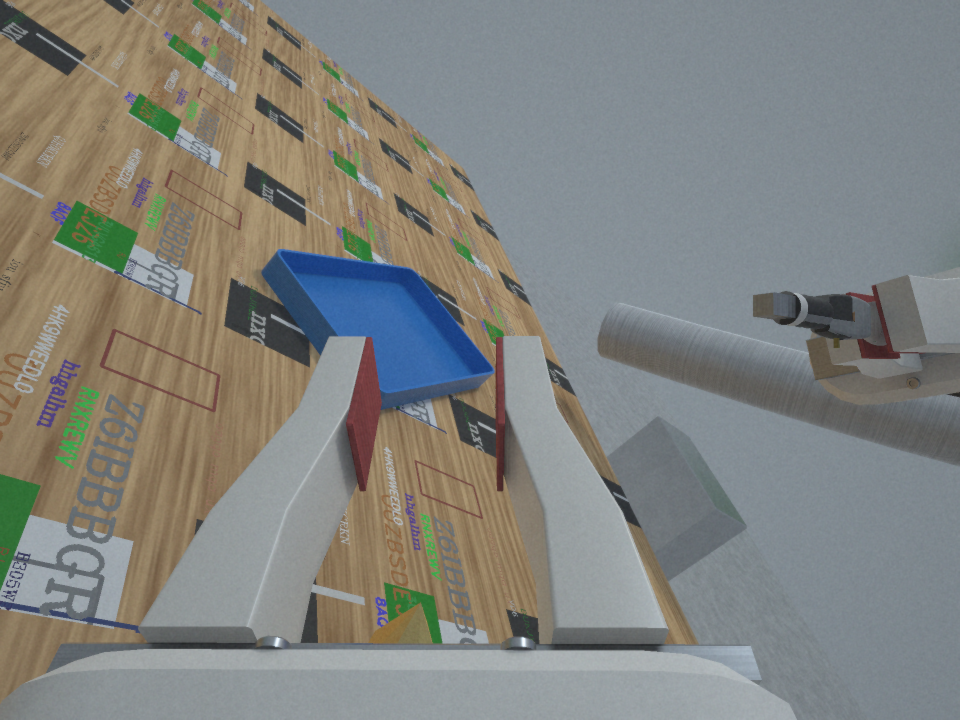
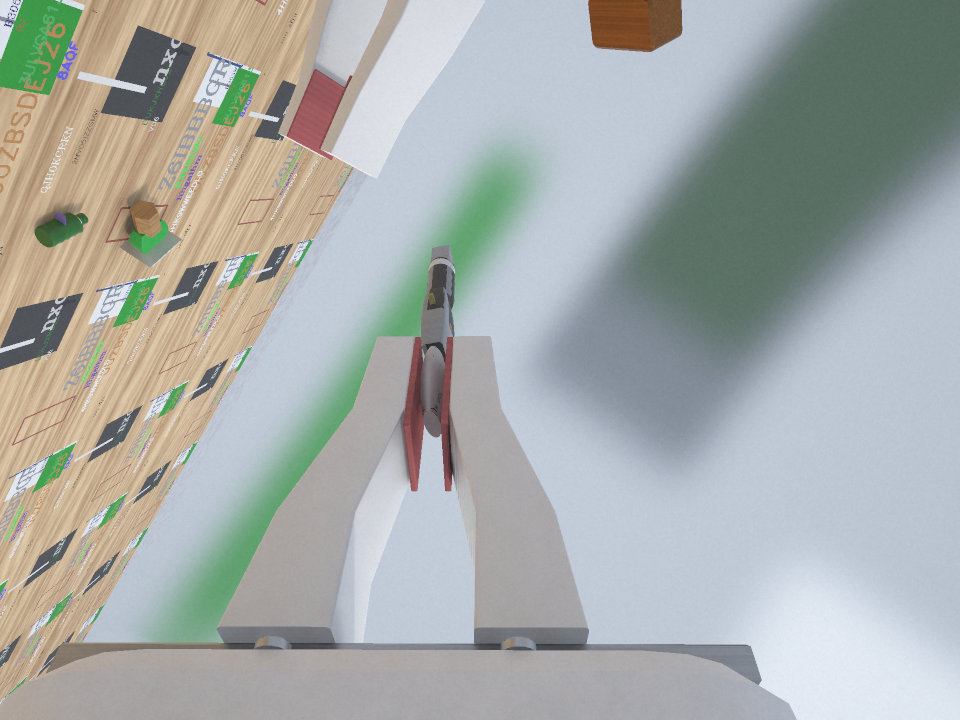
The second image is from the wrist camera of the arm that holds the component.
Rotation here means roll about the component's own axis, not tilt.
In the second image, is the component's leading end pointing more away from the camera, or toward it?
away
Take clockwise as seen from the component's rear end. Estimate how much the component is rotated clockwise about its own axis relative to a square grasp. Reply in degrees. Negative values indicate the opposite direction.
-11
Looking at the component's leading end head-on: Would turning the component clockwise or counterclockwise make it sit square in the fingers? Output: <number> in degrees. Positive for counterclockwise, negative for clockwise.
11
